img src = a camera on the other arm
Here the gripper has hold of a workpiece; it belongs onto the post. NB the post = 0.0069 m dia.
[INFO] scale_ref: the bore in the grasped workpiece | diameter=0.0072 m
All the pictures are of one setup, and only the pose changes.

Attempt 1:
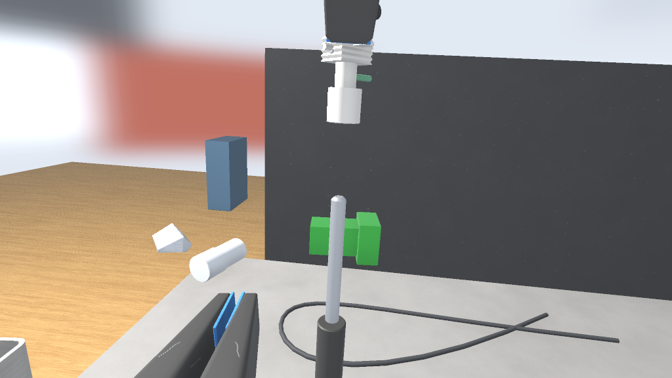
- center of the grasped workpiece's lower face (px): (343, 122)

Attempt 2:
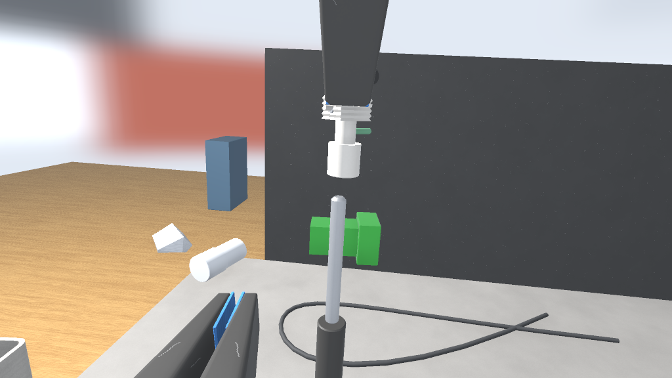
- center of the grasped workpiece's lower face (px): (343, 174)

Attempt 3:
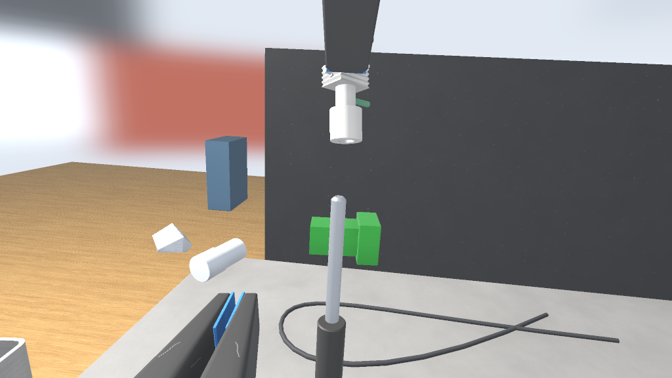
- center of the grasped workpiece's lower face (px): (346, 141)

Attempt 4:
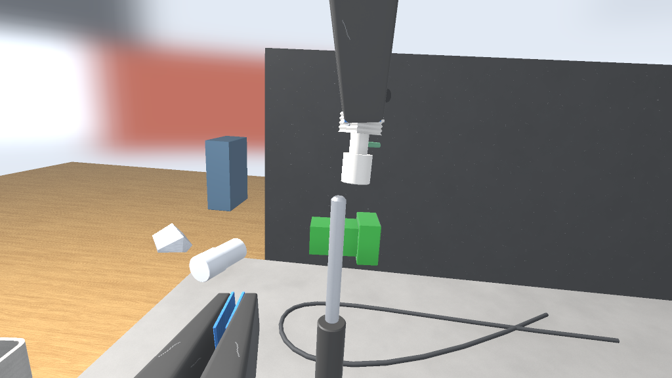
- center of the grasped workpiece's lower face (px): (355, 182)

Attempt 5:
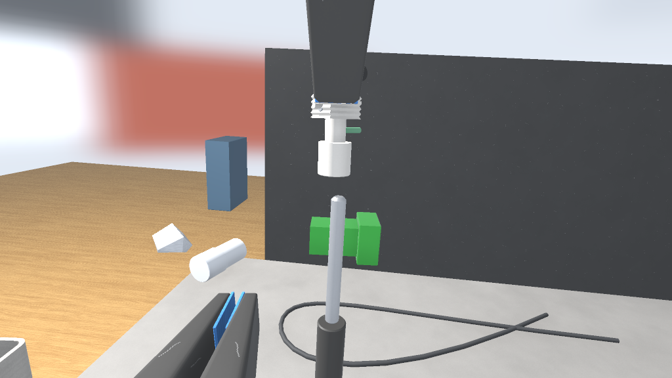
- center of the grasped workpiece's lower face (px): (334, 174)

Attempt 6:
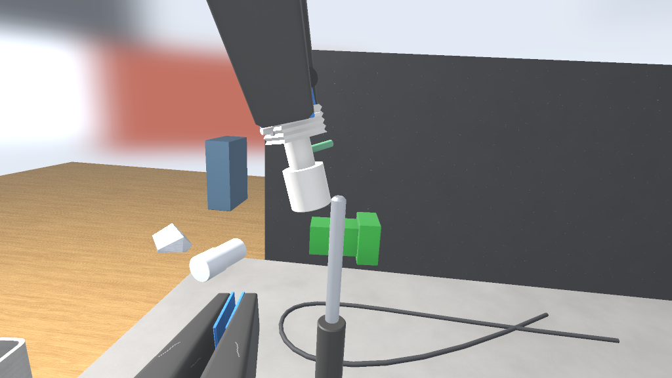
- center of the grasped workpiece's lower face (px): (311, 205)

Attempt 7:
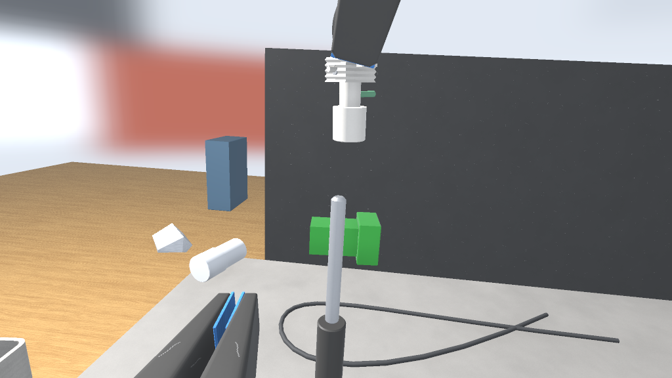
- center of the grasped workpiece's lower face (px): (348, 139)

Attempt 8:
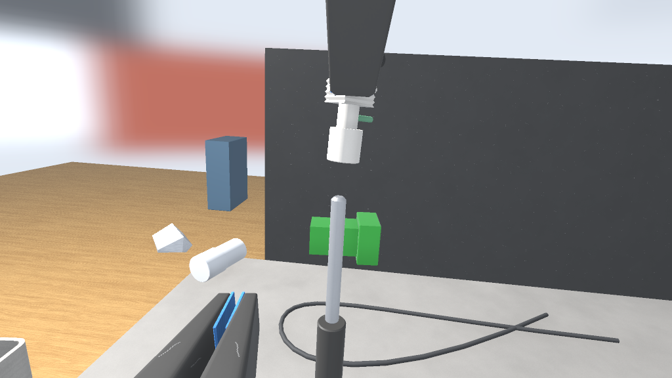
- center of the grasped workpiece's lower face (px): (342, 161)
